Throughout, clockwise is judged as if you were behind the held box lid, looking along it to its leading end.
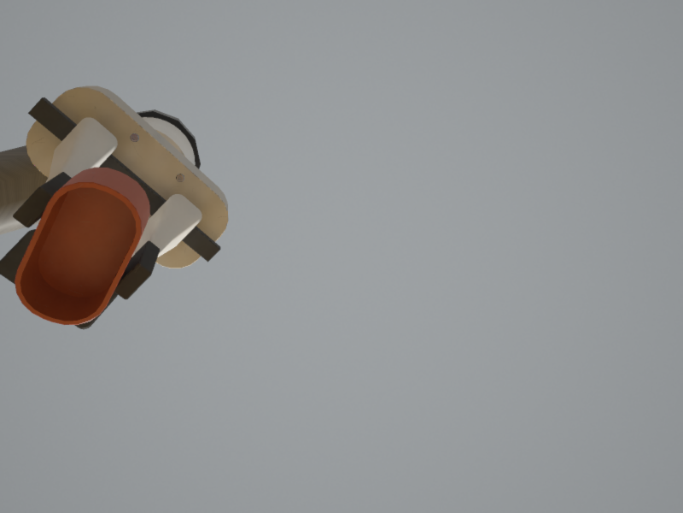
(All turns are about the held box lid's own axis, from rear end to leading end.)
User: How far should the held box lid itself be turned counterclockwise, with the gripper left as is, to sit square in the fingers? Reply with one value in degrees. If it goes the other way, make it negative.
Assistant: 15

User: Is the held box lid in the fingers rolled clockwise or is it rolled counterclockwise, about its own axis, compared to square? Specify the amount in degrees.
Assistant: clockwise, 15°
